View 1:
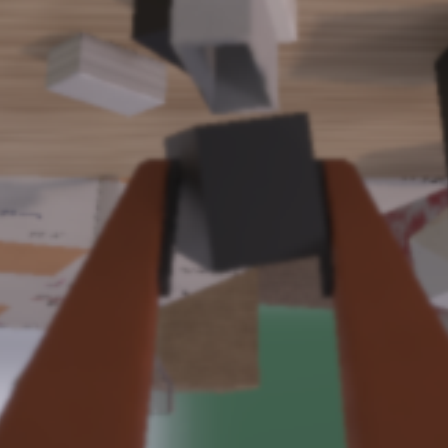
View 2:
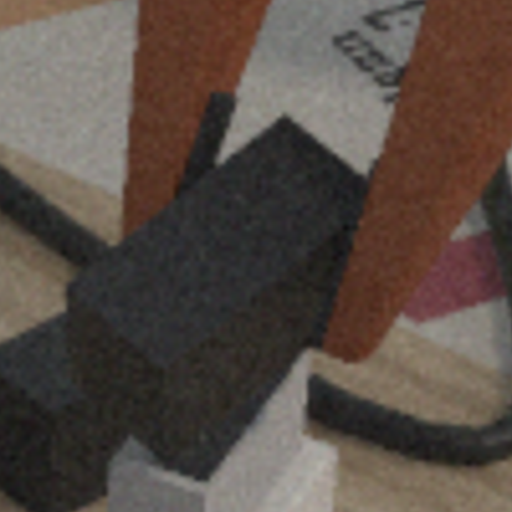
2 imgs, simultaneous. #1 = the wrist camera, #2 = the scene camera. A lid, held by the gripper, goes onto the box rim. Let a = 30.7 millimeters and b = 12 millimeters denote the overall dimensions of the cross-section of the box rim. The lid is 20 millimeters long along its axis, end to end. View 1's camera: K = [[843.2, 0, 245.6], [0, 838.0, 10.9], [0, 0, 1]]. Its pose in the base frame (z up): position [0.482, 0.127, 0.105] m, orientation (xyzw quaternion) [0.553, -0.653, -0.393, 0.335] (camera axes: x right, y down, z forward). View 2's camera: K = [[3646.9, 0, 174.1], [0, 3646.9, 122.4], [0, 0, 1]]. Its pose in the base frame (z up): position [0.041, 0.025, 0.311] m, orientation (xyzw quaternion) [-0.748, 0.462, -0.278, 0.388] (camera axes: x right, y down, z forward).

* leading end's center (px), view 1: (227, 125)
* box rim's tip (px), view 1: (229, 79)
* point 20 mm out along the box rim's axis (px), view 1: (228, 200)
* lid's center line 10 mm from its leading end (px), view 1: (235, 190)
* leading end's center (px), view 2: (226, 337)
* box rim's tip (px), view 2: (212, 406)
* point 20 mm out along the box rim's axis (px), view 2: (223, 267)
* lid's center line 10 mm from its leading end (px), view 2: (226, 287)
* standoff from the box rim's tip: 8.7 mm
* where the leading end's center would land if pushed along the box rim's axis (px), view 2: (221, 397)
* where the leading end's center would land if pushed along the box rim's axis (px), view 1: (227, 74)

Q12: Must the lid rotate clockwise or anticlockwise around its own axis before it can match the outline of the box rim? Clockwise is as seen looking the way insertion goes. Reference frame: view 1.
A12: anticlockwise

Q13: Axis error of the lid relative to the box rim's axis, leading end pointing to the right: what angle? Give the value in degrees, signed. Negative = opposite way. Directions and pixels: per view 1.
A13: -7.8

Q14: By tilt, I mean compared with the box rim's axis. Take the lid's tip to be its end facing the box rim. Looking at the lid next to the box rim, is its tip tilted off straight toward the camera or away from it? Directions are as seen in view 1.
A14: Its tip is tilted off toward the camera.

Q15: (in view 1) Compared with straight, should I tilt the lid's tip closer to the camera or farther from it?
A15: Farther from the camera.

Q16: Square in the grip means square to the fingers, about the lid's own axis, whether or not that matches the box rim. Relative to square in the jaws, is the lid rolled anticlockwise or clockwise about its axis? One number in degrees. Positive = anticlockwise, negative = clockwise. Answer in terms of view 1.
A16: -12.6

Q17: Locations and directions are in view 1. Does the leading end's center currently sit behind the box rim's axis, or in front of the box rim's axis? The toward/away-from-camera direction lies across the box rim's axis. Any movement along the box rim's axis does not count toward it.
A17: in front

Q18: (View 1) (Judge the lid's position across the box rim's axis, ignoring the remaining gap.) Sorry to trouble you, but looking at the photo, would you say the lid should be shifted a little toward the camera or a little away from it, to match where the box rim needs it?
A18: away

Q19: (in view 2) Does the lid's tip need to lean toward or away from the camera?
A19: It needs to lean toward the camera.

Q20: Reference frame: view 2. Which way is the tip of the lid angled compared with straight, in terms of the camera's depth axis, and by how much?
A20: Away from the camera, 19.3°

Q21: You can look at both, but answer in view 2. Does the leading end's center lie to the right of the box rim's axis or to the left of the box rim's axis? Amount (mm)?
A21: 0.9 mm right

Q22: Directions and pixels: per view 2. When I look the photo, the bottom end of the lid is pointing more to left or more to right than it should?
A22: right

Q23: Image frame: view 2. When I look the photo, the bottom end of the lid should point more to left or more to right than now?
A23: left
